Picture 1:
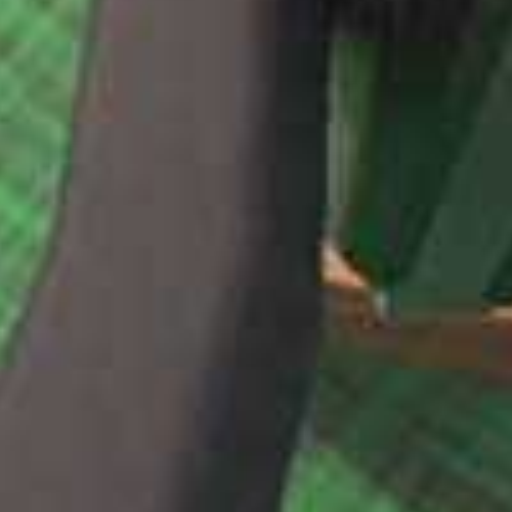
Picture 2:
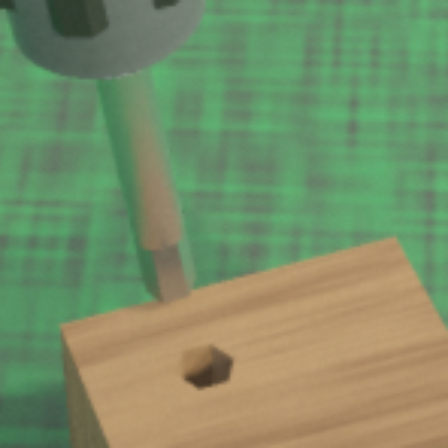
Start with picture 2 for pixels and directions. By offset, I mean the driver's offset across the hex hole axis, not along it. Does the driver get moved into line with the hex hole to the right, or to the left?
right
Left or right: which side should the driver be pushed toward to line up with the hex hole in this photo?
right
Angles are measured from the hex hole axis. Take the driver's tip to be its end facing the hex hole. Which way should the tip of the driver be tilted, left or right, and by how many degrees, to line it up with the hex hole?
Left, 7 degrees
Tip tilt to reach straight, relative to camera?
2° toward the camera.
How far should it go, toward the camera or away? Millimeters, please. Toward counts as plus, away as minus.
+11.8 mm
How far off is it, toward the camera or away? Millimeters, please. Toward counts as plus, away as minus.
-11.8 mm
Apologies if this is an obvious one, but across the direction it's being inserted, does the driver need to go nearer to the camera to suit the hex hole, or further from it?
nearer
